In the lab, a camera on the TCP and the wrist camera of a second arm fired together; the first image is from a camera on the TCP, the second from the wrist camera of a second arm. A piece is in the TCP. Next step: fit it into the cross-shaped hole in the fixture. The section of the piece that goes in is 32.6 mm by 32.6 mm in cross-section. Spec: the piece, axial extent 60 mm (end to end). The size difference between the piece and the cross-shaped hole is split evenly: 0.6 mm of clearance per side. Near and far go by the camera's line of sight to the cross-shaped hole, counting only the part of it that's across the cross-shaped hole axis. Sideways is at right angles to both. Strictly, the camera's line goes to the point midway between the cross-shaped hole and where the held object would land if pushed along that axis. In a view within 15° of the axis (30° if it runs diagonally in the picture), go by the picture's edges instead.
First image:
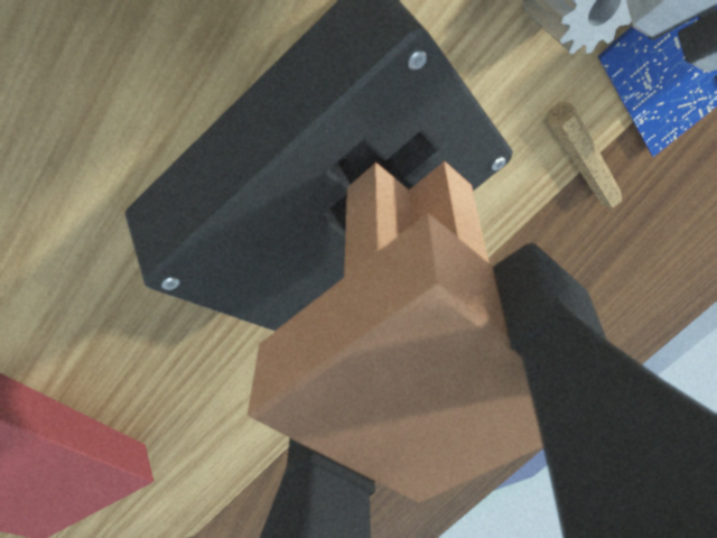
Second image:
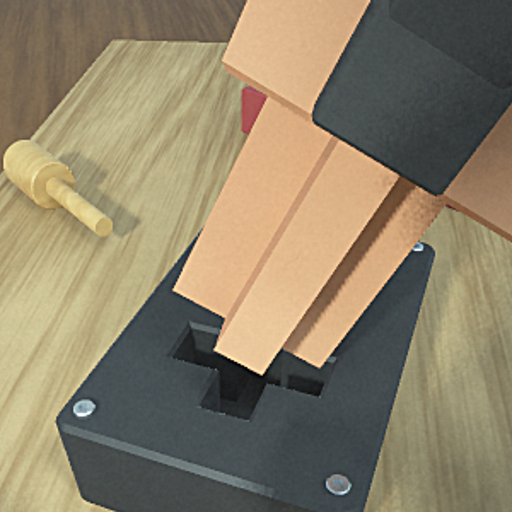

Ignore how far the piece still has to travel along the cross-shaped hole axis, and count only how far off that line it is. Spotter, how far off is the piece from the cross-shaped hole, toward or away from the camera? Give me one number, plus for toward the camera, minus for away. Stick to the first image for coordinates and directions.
+1 mm
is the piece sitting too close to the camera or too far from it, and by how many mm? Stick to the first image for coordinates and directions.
too close to the camera, 1 mm
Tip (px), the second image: (251, 317)
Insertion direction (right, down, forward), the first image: [-0.40, -0.73, 0.55]
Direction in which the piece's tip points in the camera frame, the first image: [0.02, -0.67, 0.74]
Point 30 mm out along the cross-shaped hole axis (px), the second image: (254, 235)
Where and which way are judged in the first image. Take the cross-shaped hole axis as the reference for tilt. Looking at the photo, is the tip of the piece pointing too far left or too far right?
It's pointing too far right.
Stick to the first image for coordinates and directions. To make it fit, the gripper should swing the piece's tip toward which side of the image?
Left
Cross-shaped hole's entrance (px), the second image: (251, 357)
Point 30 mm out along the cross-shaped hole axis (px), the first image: (434, 269)
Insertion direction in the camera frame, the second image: [0.02, 0.67, 0.74]
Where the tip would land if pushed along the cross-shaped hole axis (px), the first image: (385, 179)
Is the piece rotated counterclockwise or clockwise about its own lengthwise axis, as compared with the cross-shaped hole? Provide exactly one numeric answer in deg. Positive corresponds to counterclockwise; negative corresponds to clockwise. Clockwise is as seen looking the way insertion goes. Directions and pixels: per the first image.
+9
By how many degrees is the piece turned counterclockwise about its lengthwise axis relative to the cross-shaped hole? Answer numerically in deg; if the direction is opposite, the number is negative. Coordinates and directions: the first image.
+9
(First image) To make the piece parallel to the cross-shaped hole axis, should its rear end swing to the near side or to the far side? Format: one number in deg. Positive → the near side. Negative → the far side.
-21
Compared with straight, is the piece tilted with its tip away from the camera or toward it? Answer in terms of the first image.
It's tilted with its tip away from the camera.
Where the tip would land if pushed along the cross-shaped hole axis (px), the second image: (250, 364)
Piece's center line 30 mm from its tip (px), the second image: (333, 185)
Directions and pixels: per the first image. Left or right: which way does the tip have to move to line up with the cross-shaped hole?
Left
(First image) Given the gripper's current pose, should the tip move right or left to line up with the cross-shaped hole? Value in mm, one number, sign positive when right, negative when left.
-2
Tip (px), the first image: (408, 213)
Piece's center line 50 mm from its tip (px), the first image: (422, 372)
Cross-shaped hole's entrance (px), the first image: (380, 185)
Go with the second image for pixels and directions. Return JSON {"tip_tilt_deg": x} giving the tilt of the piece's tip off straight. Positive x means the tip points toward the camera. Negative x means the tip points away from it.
{"tip_tilt_deg": 5}
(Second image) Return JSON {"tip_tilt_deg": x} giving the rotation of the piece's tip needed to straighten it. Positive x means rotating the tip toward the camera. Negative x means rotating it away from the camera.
{"tip_tilt_deg": -5}
